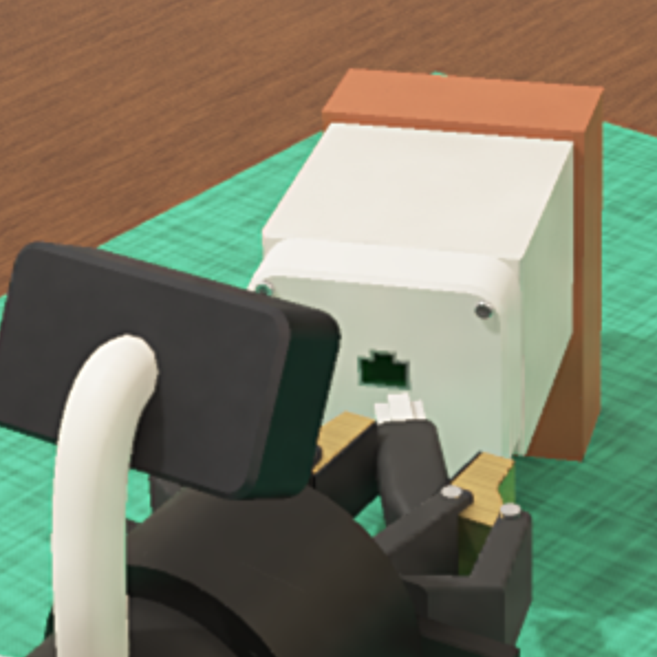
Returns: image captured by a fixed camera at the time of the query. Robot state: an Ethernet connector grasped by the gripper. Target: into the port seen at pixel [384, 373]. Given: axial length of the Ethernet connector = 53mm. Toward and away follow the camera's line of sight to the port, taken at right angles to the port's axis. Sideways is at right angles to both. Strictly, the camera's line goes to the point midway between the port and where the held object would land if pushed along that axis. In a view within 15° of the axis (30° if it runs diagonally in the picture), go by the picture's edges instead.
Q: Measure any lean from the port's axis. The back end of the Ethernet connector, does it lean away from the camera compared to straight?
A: No

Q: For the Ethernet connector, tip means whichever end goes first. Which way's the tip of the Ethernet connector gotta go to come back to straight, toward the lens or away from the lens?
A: Toward

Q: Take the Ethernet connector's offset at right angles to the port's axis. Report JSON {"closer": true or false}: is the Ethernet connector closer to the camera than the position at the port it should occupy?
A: {"closer": false}

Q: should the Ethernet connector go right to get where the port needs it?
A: no

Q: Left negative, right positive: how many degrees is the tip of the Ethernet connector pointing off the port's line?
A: -18.1°
